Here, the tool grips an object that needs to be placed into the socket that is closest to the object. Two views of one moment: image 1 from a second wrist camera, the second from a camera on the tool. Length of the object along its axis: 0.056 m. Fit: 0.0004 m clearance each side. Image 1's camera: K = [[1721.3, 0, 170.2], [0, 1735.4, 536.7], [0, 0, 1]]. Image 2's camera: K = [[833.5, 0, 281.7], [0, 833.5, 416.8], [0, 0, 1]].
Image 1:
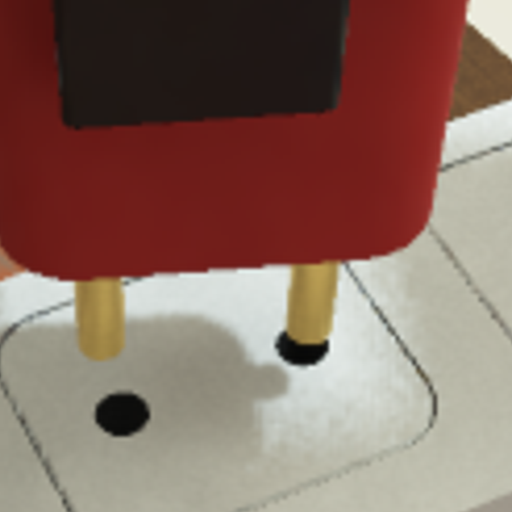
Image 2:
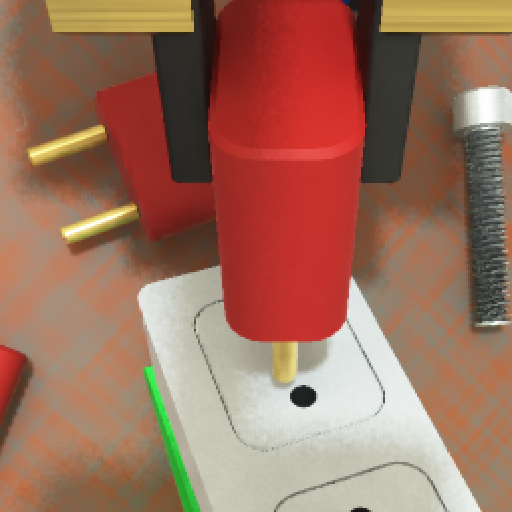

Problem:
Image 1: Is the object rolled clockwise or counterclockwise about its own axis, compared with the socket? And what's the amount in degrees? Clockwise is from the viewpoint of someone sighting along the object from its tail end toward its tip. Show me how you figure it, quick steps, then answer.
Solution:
Across its tip, its midline runs from [78, 347] to [330, 328]
Matched to the socket, that would run from [89, 380] to [317, 295]
So it's rolled about 20° clockwise
Final answer: 20° clockwise
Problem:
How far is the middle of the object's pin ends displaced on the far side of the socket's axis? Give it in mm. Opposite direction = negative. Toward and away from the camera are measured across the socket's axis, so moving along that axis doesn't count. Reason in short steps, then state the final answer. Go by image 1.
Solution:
Image 1: tip at [205, 337], socket at [213, 379]
Image 2: tip at [285, 333], socket at [286, 358]
Let g be the gap along the axis, d the offset away from image 1's camera, and s the offset to the right in image 1
s ≈ -0.9 mm
In image 1 it looks 3.8 mm out along the axis: 0.62 g + 0.78 d = 3.8
In image 2 it looks -0.3 mm across the axis (right is positive): 0.99 d - 0.12 s = -0.3
Solving: g = 6.6 mm, d = -0.4 mm
Final answer: -0.4
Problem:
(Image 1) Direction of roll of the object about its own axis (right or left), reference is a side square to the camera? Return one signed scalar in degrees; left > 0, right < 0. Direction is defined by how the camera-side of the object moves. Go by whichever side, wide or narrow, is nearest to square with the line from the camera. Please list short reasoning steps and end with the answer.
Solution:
Across its tip, its midline runs from [78, 347] to [330, 328]
Square to the camera, that would run from [78, 334] to [332, 340]
So it's rolled about 7° right
Final answer: -7
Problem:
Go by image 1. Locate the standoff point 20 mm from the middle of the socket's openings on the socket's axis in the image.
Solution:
[218, 231]
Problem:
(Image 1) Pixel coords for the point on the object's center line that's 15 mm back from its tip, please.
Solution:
[208, 221]
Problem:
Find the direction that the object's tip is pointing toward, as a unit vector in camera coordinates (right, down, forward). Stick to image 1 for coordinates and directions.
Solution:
[0.00, 0.55, 0.84]
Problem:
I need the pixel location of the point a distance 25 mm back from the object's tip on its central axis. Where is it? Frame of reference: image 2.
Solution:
[285, 235]
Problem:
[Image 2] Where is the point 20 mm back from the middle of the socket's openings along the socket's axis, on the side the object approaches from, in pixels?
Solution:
[286, 288]
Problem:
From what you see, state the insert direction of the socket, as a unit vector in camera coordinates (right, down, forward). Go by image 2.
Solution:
[0.00, 0.55, 0.84]
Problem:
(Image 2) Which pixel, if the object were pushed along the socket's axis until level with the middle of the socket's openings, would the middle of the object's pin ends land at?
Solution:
[285, 354]
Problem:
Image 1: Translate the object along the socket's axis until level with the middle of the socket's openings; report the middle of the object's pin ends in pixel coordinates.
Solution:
[204, 382]
